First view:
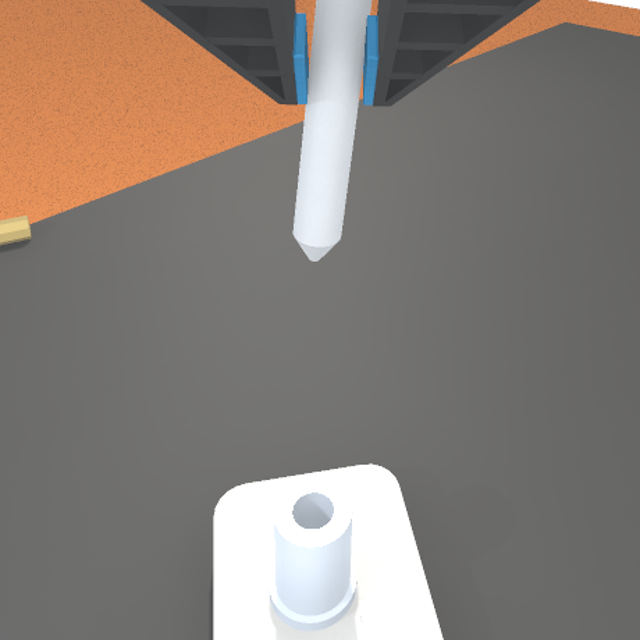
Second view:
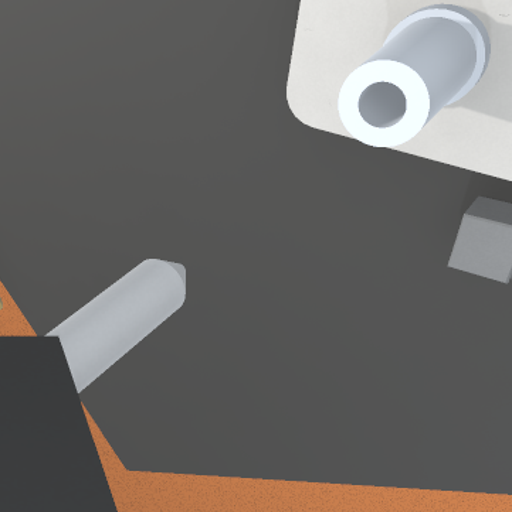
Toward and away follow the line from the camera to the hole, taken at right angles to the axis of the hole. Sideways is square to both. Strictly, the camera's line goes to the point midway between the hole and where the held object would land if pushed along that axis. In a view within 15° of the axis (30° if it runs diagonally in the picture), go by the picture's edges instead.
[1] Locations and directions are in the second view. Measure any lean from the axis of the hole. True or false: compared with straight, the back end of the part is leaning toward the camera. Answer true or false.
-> true

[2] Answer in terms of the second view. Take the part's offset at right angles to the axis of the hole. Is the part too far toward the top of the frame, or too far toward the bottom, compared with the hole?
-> Too far toward the top

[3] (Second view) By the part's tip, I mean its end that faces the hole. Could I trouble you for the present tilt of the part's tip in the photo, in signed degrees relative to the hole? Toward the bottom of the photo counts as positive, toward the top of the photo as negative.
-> +2°

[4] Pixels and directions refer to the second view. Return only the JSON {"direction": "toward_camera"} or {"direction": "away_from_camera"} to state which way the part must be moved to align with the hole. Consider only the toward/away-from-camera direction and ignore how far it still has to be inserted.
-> {"direction": "toward_camera"}

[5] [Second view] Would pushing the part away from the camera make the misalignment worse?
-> Yes

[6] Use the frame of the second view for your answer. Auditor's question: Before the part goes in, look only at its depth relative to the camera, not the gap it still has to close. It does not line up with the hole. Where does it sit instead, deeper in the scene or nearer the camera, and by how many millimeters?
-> Deeper in the scene, 1 mm
